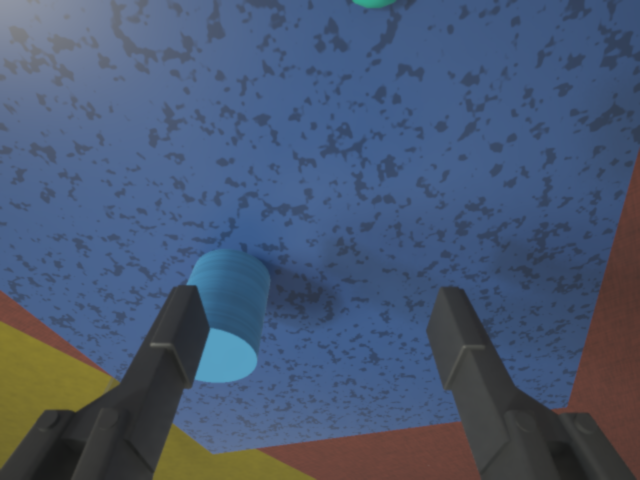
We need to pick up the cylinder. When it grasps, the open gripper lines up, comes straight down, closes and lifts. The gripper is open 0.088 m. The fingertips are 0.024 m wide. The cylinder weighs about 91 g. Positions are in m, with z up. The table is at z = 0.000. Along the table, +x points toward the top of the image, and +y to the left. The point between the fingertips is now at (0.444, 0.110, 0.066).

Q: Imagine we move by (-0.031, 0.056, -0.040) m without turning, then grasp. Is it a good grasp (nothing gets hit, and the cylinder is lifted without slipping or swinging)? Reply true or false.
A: true
